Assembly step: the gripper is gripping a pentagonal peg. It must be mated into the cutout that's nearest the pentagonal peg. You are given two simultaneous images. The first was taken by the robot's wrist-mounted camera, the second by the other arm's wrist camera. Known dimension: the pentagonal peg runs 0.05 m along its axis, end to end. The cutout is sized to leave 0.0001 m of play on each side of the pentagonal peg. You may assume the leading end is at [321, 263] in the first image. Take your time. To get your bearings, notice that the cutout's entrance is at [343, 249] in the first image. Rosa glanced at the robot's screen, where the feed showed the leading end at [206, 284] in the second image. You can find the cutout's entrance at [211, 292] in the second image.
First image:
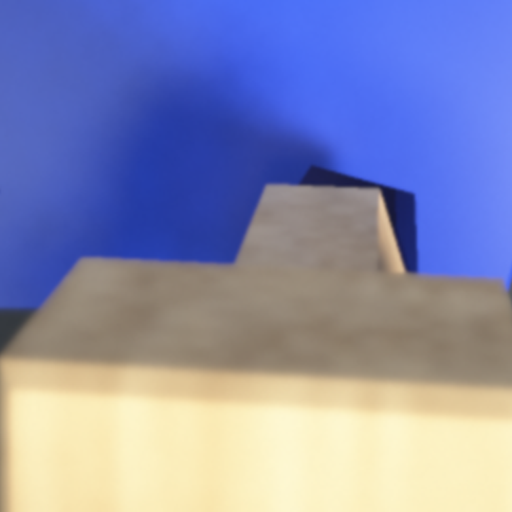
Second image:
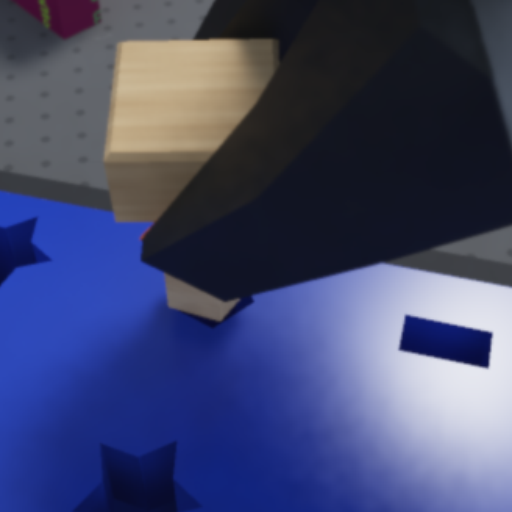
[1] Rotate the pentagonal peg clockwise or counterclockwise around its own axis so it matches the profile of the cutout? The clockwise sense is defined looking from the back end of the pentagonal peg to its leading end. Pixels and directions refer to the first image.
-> Clockwise
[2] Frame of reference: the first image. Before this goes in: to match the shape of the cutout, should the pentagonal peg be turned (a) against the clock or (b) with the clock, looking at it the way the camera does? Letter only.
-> b
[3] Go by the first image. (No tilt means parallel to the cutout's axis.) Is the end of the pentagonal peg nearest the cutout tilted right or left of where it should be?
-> right
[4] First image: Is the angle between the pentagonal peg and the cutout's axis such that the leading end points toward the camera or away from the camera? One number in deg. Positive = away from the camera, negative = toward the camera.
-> 1
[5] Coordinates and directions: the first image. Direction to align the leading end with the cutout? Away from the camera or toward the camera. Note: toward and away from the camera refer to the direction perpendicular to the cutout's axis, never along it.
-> Away
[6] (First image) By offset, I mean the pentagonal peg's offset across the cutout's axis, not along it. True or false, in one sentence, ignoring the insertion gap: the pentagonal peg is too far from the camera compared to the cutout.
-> False, it is not too far from the camera.
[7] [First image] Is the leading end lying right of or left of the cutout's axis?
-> Left
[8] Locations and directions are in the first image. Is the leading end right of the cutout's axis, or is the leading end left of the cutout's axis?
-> Left
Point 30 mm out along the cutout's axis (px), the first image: [365, 398]
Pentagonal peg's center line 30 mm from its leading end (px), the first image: [293, 426]
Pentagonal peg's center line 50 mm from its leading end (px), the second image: [194, 94]
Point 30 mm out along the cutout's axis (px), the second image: [207, 186]
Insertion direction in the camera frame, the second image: [0.04, 0.61, 0.79]
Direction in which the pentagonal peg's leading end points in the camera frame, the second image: [0.05, 0.54, 0.84]
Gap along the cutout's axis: 5.6 mm
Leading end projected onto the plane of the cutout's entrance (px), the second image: [207, 302]
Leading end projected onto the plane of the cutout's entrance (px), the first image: [319, 242]
